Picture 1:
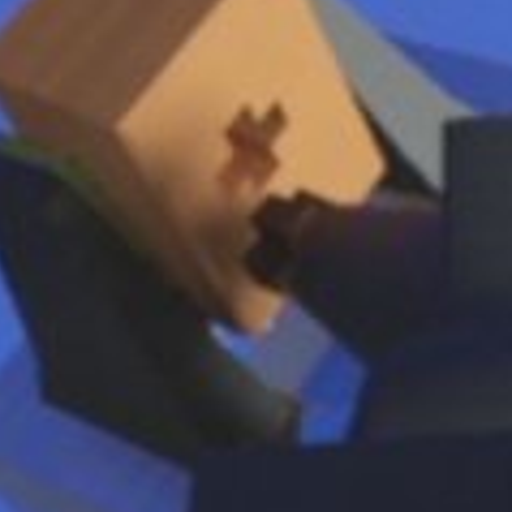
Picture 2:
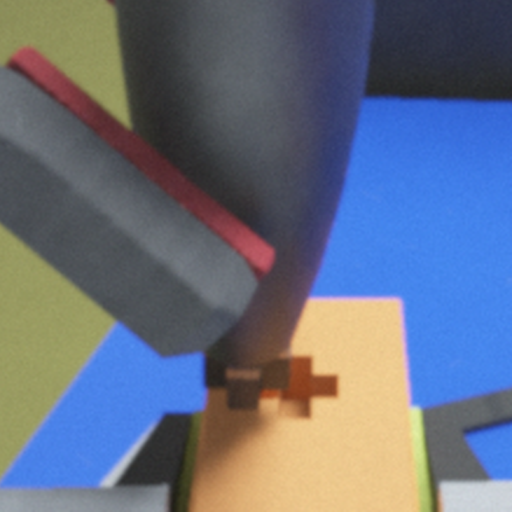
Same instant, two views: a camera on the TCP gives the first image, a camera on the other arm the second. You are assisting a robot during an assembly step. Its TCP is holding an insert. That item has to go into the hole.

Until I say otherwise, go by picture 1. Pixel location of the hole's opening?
x=252, y=149
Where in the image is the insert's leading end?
x=273, y=234
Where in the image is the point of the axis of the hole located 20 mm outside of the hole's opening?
x=462, y=237
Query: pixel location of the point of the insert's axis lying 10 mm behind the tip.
x=376, y=279
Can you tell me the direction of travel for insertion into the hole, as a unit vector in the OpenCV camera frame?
[-0.80, -0.33, 0.50]
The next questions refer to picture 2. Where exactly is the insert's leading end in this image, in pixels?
x=247, y=378
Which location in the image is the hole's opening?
x=296, y=386
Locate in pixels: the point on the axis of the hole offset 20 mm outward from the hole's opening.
x=299, y=211
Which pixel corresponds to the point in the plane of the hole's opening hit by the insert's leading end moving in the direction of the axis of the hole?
x=247, y=412
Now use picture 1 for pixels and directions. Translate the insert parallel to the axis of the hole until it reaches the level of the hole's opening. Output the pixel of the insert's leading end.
x=233, y=216
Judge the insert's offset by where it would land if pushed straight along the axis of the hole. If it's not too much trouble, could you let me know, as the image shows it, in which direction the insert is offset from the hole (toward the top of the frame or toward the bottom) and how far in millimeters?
Toward the bottom of the frame, 5 mm
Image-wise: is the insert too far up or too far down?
Too far down
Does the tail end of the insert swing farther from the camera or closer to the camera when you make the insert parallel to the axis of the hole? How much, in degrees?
0°
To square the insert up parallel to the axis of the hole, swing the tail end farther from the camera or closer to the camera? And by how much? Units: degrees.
0°
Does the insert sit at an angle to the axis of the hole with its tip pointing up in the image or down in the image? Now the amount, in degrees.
0°
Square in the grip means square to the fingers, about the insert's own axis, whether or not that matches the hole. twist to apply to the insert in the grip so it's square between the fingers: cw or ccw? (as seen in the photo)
cw
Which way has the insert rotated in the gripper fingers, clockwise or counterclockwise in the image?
Counterclockwise
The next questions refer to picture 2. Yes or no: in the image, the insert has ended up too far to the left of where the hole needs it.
Yes
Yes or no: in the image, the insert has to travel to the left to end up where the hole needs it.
No
